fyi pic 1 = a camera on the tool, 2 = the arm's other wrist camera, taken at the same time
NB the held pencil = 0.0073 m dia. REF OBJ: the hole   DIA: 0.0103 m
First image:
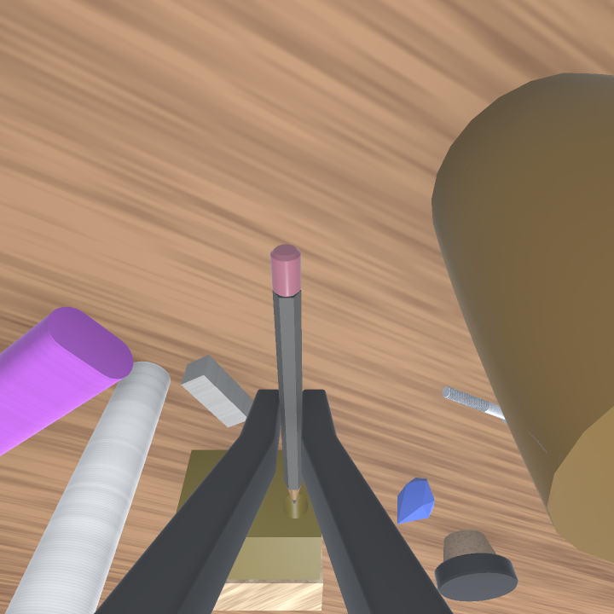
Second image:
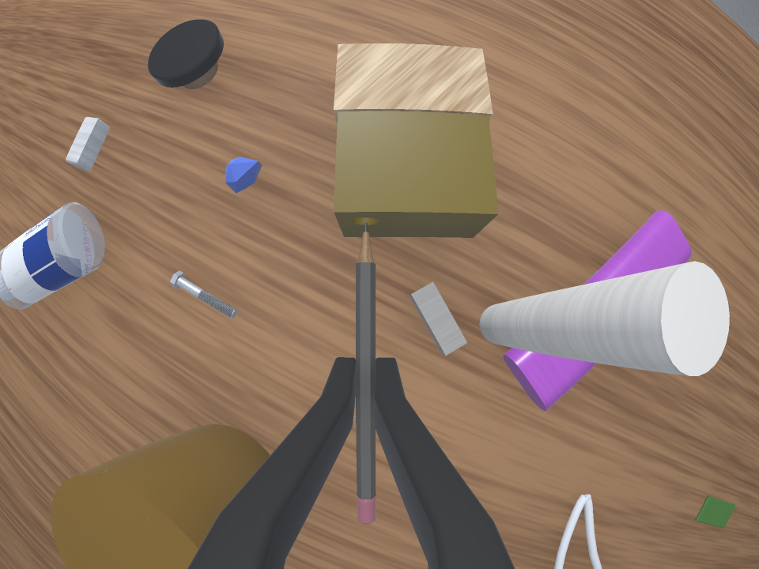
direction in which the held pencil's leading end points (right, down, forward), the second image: [0.00, -0.99, 0.10]
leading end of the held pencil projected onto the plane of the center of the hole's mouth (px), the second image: (366, 222)

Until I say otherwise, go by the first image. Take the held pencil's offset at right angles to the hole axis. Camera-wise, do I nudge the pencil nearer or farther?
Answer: nearer

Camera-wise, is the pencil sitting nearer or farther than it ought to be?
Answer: farther
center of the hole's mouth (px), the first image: (295, 505)
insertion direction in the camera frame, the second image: [0.00, -0.99, 0.10]
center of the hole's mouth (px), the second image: (364, 221)
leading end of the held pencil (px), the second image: (366, 222)
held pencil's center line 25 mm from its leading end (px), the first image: (293, 468)
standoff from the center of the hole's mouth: 0.1 mm
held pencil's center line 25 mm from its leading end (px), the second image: (365, 288)
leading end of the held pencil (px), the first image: (294, 502)
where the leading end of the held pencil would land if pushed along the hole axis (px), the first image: (294, 502)
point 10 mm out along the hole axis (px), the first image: (295, 492)
